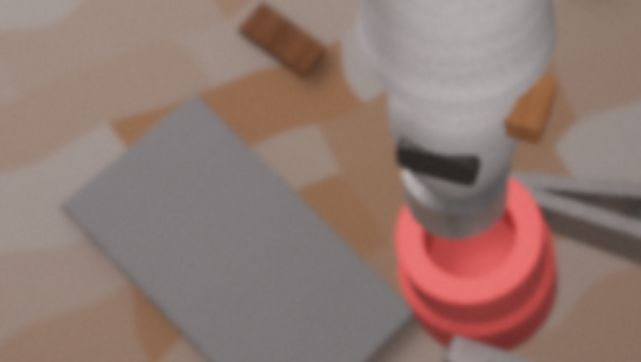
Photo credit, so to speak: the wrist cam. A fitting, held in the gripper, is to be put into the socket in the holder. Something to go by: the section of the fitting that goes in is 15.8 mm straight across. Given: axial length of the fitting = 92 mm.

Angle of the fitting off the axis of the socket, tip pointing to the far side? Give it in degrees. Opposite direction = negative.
-1
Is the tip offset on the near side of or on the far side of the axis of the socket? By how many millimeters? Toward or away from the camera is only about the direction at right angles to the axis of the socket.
Near side, 3.9 mm
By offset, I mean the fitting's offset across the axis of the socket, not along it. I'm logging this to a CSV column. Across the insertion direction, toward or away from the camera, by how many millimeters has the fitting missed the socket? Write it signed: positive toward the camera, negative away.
3.9
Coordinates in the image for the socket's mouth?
[469, 233]
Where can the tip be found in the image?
[456, 204]
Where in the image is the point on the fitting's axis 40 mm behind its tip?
[455, 61]
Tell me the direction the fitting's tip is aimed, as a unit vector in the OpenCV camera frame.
[0.03, 0.52, 0.86]
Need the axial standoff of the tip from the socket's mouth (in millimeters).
21.2 mm
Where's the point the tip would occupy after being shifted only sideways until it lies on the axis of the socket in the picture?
[455, 181]
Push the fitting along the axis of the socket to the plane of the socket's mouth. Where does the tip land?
[470, 254]
